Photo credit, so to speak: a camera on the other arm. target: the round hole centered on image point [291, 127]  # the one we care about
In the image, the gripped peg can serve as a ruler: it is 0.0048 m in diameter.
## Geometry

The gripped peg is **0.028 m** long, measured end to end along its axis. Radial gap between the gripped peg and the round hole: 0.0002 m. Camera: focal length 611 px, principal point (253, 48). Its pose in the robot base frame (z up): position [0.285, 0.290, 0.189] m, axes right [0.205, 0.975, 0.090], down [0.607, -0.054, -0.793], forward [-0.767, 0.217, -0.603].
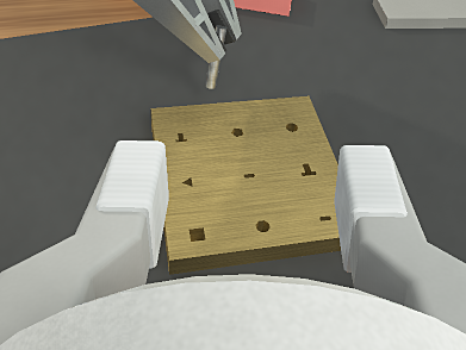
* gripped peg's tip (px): (210, 86)
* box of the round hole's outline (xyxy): [285, 123, 297, 131]
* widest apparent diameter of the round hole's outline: 12 px
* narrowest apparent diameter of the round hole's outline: 8 px
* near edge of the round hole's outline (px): (291, 131)
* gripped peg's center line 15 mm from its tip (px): (216, 55)
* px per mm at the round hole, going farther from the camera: 1.7
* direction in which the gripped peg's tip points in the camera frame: [-0.19, 0.92, 0.33]
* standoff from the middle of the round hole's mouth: 2.4 mm
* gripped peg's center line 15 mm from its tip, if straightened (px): (211, 60)
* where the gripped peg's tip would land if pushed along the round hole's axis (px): (209, 90)

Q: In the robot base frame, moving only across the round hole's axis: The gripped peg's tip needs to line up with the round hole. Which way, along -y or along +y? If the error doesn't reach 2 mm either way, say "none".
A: +y

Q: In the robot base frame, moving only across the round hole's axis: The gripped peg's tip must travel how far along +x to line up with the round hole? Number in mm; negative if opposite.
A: 26.9

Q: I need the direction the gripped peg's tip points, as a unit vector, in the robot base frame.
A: [0.27, -0.17, -0.95]

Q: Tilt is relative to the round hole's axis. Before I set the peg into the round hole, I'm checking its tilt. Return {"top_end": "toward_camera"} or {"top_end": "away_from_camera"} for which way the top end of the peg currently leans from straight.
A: {"top_end": "away_from_camera"}

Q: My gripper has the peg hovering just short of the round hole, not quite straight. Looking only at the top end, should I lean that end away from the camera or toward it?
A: Toward the camera.

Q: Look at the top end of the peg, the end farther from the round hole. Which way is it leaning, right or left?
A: Right

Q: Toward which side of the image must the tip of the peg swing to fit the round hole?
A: Right

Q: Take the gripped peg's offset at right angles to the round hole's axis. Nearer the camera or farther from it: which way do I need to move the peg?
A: Nearer the camera.

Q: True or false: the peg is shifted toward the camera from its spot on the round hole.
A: False

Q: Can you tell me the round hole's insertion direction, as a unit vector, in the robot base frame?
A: [0.00, 0.00, -1.00]
